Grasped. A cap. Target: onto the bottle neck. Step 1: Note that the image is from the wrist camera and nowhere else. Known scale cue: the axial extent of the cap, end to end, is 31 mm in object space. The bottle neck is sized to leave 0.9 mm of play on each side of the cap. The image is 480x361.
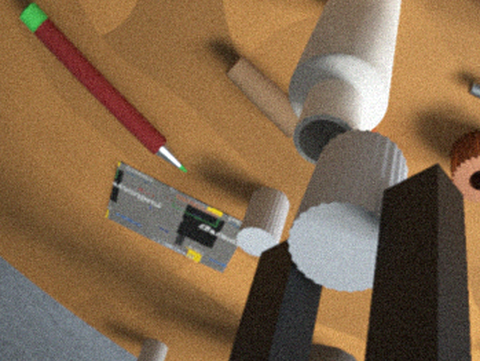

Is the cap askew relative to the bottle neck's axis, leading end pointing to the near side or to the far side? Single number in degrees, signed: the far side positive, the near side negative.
9
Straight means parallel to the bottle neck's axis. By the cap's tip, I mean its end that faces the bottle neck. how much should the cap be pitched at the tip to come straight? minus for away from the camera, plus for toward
+9°
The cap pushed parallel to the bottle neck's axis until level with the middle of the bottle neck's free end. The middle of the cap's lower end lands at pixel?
(364, 157)
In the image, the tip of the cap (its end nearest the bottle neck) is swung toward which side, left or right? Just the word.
right
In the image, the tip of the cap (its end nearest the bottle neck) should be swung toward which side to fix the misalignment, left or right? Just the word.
left
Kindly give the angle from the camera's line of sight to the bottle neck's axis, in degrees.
37
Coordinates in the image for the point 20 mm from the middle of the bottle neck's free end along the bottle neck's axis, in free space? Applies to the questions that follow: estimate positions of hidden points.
(310, 196)
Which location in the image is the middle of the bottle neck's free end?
(324, 142)
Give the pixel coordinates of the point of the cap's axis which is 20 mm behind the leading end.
(351, 216)
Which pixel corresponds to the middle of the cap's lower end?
(362, 170)
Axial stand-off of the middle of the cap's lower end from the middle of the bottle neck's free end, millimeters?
5 mm
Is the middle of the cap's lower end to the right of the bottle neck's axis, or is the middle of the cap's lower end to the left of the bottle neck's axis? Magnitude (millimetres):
10 mm right
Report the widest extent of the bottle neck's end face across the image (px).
65
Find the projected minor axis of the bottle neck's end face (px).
52
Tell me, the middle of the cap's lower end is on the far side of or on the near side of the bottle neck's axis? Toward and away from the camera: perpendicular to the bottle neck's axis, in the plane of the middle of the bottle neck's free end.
Far side
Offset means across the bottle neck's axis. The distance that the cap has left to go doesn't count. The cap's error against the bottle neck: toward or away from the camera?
Away
